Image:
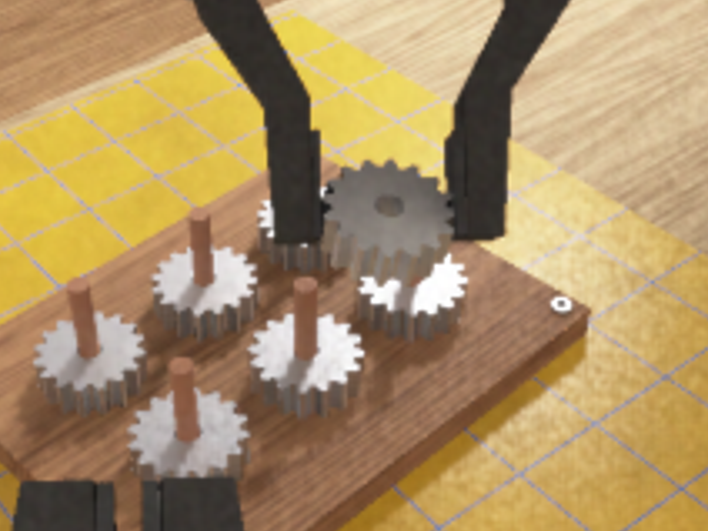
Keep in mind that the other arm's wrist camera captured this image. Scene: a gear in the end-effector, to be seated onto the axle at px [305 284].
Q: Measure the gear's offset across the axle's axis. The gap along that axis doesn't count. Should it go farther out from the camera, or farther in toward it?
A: Farther out from the camera, 13.5 mm.
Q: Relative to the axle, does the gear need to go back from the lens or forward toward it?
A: Back from the lens, 13.5 mm.
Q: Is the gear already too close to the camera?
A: Yes
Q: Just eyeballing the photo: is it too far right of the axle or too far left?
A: It's too far right.
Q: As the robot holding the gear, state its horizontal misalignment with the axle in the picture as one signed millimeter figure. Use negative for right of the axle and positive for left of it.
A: -16.9 mm
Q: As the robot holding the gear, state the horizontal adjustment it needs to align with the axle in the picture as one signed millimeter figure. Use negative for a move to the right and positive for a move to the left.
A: +16.9 mm
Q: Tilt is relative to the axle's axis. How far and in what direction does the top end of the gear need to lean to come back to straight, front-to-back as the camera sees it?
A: 7° away from the camera
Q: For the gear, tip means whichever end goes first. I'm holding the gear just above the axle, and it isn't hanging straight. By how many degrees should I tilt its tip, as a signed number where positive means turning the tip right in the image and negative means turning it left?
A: 7°
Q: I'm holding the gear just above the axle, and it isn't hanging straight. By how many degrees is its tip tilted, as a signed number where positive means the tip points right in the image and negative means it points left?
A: -7°
